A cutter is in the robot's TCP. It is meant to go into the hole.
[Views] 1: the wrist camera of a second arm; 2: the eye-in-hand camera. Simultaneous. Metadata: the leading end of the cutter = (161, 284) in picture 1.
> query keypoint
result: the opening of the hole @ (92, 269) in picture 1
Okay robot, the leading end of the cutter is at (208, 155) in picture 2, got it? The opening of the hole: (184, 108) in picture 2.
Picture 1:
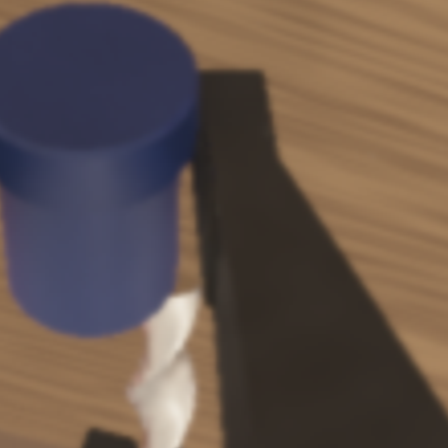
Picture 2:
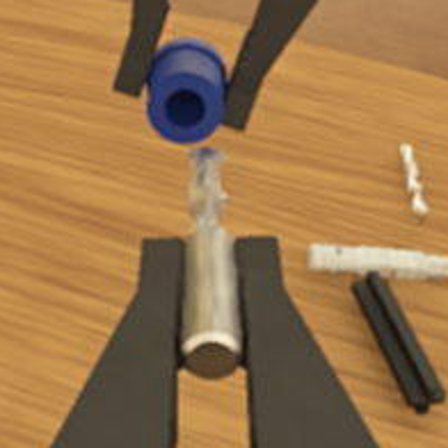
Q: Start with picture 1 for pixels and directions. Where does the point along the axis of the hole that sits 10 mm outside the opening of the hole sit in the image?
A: (95, 326)
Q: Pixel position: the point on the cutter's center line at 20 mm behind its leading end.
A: (160, 385)
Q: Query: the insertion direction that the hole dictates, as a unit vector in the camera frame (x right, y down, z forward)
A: [-0.04, -0.70, -0.71]
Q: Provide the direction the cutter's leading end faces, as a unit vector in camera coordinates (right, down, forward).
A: [-0.04, -0.70, -0.71]
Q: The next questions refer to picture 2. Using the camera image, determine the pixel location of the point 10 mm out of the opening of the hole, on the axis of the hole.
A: (184, 123)
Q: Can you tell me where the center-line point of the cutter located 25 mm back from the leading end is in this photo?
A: (209, 203)
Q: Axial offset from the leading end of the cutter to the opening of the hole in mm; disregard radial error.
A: 9.9 mm
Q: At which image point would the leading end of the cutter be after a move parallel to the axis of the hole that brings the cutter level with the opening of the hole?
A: (208, 139)
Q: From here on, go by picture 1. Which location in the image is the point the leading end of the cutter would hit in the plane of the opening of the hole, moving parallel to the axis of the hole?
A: (162, 227)
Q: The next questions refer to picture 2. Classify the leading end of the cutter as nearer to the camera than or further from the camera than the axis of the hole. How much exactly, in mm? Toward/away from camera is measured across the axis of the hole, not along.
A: further, 7.5 mm
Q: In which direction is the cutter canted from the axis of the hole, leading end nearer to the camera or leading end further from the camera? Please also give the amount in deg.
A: 0°
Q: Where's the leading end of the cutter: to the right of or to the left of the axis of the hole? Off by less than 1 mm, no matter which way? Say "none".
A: right
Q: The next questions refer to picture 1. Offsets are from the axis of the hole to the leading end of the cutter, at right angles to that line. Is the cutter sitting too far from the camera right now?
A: Yes
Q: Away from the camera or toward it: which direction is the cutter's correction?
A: Toward the camera.
